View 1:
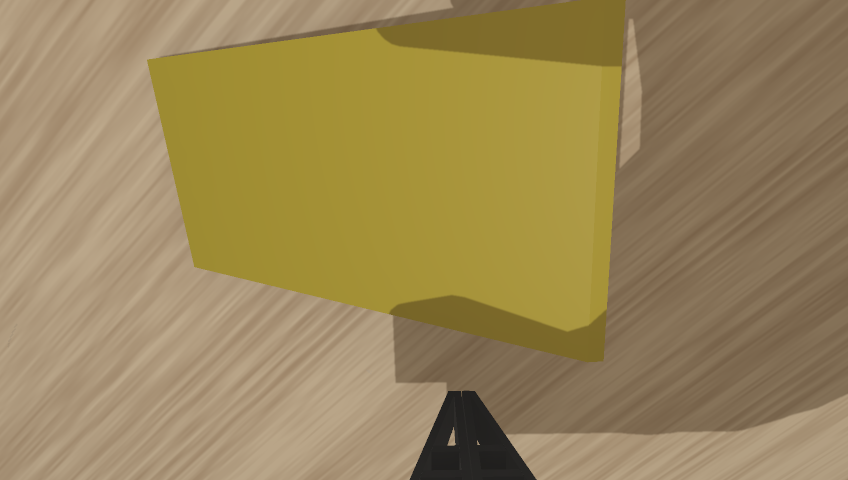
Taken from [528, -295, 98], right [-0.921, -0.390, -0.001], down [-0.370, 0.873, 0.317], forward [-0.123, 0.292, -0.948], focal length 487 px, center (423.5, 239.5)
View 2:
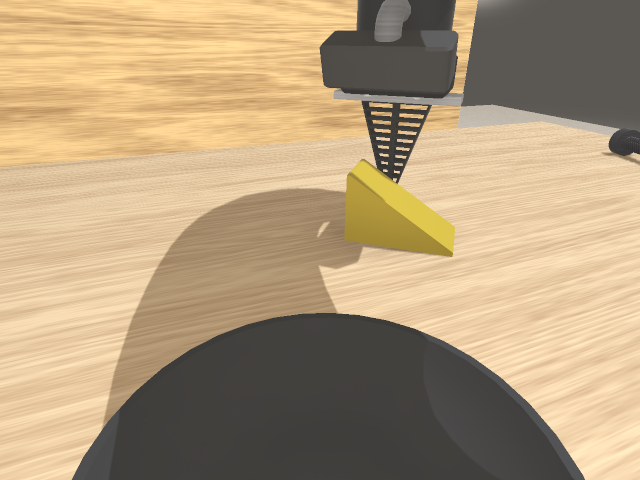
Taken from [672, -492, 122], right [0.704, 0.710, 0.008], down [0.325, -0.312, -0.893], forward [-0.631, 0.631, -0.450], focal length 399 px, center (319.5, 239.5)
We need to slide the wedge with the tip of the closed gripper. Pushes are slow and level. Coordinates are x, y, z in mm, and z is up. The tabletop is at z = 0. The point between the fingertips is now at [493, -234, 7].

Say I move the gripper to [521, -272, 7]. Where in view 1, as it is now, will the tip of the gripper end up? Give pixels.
[412, 209]

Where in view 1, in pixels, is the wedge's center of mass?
[400, 167]

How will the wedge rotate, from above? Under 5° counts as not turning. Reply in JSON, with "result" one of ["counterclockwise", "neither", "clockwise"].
{"result": "neither"}
